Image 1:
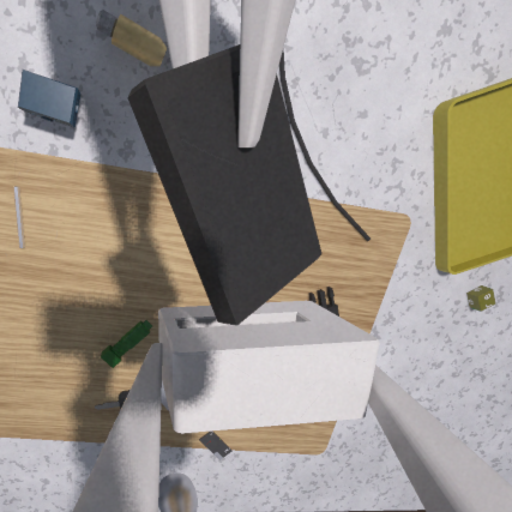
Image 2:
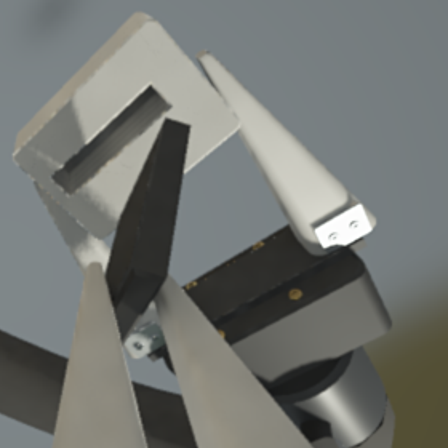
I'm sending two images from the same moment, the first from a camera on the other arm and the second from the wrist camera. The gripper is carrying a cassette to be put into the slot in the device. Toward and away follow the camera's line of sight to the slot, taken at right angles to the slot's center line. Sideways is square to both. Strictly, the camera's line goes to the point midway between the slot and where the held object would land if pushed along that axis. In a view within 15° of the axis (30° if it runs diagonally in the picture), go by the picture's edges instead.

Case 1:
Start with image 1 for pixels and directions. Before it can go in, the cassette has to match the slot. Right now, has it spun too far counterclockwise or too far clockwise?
counterclockwise
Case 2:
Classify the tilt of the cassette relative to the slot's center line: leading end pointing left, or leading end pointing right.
Right
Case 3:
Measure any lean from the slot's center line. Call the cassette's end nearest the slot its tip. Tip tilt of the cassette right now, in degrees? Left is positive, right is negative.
-20°
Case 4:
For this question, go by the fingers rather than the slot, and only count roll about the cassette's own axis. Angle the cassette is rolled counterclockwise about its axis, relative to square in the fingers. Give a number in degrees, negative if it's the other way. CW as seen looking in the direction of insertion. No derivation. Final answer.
-8
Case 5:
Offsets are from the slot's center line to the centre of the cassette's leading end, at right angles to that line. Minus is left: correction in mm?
-8.8 mm
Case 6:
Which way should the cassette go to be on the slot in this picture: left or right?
left
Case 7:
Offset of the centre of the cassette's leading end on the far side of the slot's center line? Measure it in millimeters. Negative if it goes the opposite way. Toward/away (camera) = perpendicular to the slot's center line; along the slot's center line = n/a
-10.1
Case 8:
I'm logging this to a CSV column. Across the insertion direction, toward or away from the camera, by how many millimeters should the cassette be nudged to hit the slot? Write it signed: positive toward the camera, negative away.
-10.1
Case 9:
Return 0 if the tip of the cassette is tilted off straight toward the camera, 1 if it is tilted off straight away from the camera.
1
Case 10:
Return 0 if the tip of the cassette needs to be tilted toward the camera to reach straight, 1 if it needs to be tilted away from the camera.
0
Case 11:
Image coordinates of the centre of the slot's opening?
(241, 319)
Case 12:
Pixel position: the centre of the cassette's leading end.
(273, 289)
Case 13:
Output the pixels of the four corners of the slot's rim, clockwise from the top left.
(176, 318), (296, 312), (309, 320), (180, 327)
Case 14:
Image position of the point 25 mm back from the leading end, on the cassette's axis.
(246, 204)
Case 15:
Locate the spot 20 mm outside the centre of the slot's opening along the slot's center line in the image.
(244, 257)
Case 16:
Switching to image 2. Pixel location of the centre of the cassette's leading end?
(152, 173)
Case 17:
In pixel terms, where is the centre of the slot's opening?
(108, 143)
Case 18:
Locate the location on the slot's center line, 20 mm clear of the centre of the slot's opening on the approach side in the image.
(114, 164)
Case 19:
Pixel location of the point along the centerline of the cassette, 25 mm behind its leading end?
(139, 229)
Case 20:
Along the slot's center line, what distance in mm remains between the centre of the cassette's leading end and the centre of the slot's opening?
12.7 mm
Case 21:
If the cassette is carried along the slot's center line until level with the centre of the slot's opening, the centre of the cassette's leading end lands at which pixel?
(145, 159)
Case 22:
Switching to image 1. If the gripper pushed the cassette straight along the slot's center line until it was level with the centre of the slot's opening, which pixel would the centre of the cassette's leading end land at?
(270, 331)
